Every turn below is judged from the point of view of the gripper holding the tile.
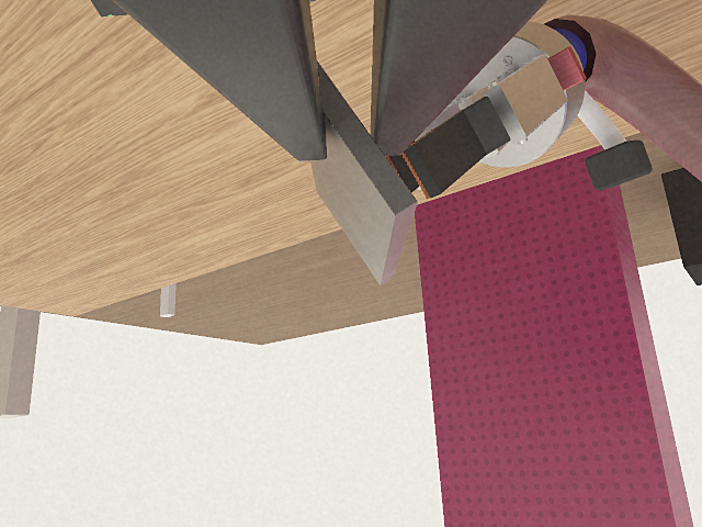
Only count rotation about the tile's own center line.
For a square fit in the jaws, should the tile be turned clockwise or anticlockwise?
Clockwise
